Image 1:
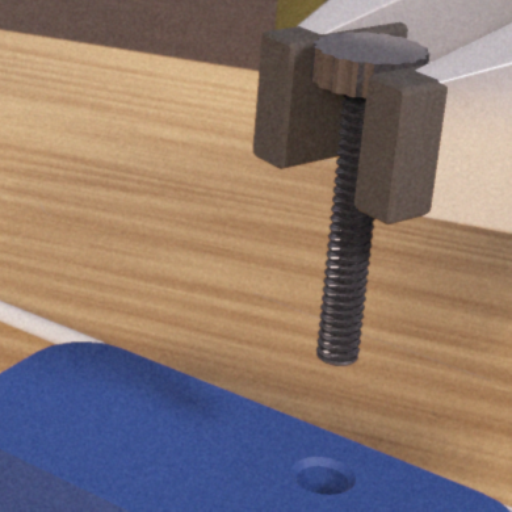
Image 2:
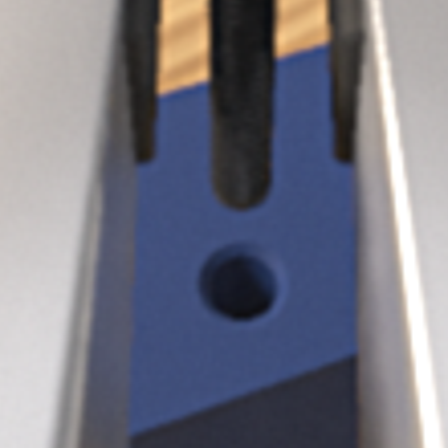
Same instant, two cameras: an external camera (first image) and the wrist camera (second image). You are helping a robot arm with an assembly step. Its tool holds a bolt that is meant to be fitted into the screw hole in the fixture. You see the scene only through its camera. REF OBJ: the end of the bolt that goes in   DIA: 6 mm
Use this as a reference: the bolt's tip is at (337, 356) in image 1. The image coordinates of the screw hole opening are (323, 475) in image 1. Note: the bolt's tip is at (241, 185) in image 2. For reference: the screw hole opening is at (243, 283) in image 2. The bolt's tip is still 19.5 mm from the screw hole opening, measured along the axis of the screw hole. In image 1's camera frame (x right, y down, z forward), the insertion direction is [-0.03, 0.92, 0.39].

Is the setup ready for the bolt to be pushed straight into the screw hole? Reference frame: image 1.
Yes. It's lined up and straight, so slide it straight in.
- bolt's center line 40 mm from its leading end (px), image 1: (367, 78)
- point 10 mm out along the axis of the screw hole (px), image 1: (329, 415)
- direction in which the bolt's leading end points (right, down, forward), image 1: [-0.03, 0.92, 0.38]
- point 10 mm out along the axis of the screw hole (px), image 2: (243, 235)
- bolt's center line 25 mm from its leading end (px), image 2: (242, 30)
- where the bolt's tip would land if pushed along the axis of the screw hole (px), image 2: (241, 283)
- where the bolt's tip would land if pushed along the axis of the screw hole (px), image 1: (324, 475)
